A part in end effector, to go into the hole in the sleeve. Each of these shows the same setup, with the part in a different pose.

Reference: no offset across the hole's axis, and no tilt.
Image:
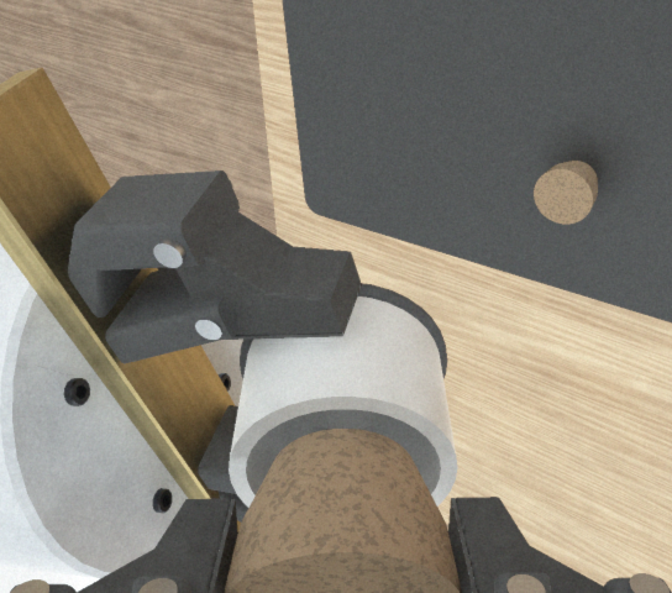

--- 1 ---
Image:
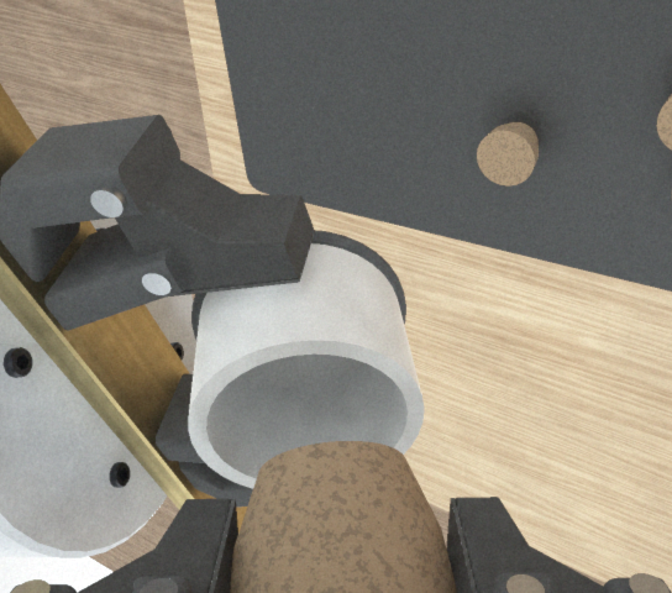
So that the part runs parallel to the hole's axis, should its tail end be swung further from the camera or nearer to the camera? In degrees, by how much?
15° nearer

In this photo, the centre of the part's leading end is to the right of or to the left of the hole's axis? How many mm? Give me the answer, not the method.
3 mm right

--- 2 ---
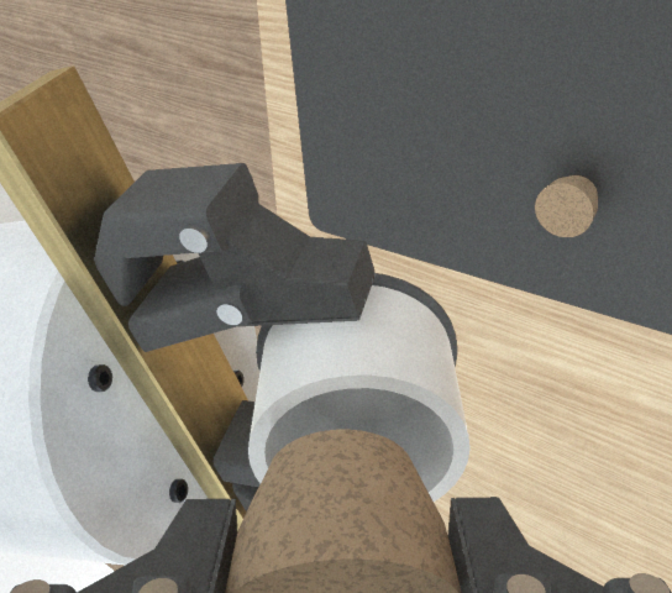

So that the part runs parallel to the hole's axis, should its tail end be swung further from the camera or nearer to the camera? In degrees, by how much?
4° nearer

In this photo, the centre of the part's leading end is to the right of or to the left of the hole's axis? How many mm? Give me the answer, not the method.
3 mm left

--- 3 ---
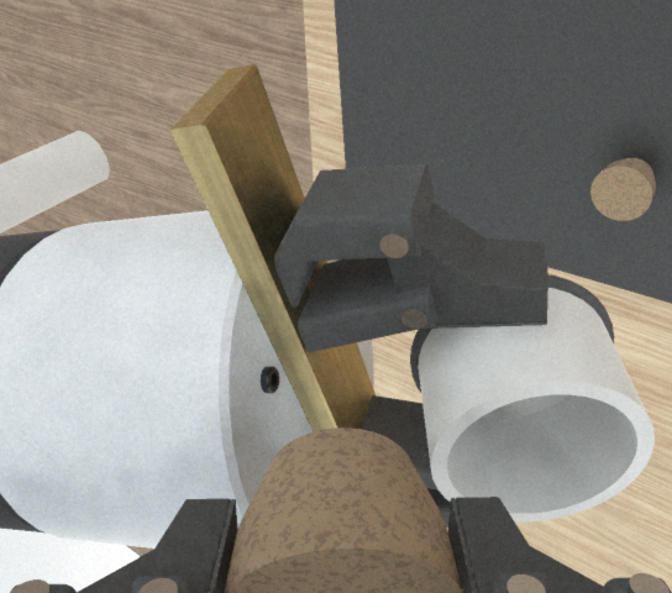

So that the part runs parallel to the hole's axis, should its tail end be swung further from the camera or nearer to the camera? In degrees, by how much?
1° further

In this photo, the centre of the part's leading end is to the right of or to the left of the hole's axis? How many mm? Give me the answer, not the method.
34 mm left

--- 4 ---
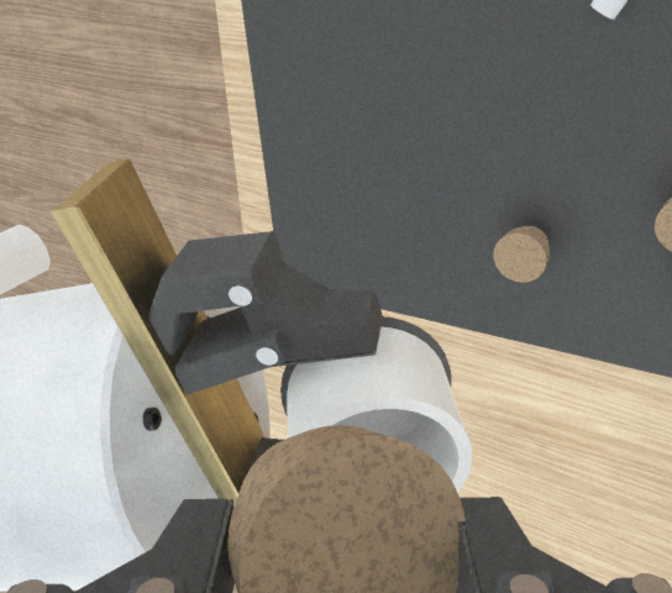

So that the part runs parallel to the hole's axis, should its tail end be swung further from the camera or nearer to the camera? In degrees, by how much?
27° further

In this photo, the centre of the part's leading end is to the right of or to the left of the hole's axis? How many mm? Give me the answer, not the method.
14 mm left
